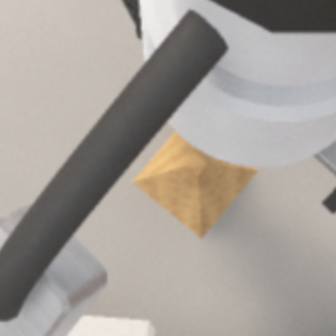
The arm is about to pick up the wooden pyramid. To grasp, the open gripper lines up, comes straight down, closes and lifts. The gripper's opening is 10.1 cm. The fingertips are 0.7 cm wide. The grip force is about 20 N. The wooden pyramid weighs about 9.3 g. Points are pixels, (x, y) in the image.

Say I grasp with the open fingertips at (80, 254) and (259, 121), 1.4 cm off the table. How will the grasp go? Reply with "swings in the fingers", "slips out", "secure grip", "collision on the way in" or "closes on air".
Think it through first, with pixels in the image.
Way in: clear.
The fingers overlap it by 0.8 cm from their tips.
They meet a corner or a slope.
That's too steep for friction to hold.
Answer: slips out
